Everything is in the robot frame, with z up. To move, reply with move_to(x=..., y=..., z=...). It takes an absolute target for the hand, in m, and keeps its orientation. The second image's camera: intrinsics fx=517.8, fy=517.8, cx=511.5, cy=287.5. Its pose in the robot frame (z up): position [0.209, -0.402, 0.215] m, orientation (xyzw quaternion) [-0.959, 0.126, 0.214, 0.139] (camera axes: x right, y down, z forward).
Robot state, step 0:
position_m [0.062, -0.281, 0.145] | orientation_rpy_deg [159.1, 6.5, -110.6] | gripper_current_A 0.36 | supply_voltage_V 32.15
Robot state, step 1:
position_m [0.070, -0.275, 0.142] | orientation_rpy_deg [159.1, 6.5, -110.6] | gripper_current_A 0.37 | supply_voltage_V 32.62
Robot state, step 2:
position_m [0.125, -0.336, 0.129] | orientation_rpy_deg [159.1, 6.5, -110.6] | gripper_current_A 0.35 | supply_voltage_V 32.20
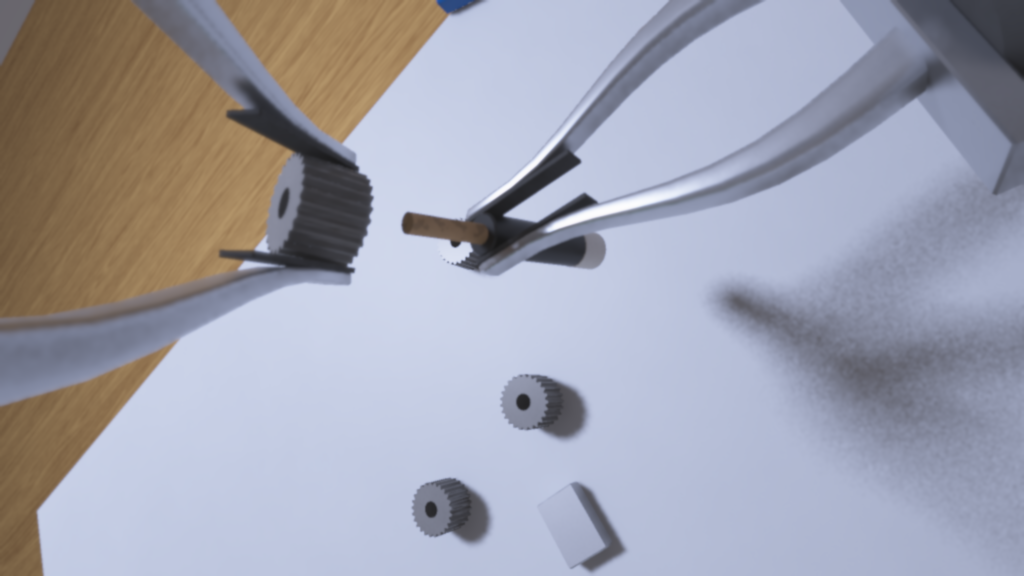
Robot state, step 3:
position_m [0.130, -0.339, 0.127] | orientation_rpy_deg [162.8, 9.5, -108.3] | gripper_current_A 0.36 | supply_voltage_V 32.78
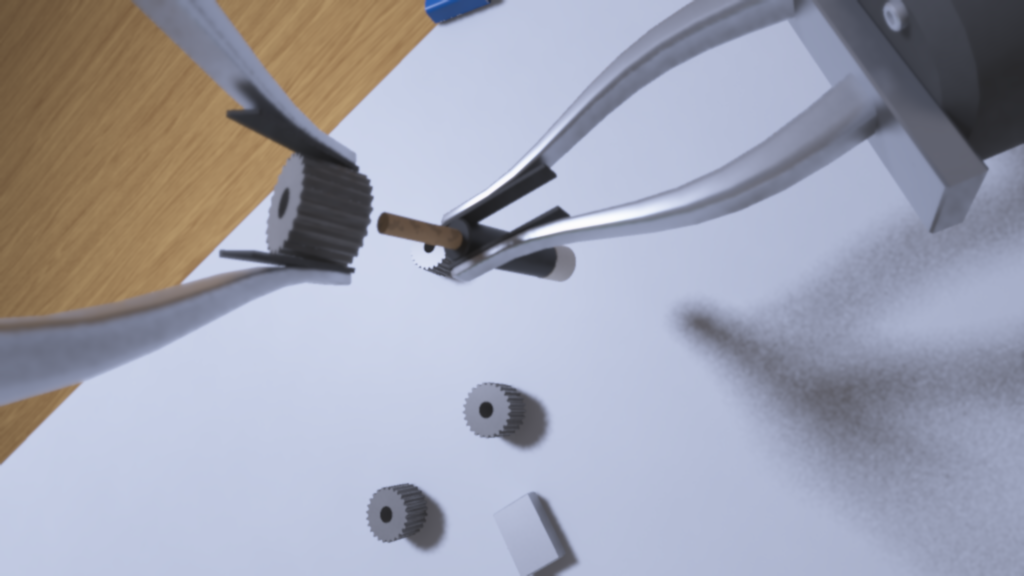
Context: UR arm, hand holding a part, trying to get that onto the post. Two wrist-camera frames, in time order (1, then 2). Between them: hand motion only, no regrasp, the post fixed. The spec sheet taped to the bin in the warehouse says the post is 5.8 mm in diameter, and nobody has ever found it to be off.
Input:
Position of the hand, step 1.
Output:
[0.070, -0.275, 0.142]
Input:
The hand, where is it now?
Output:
[0.130, -0.339, 0.127]
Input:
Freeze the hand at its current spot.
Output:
move_to(x=0.130, y=-0.339, z=0.127)
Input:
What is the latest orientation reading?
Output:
[162.8, 9.5, -108.3]
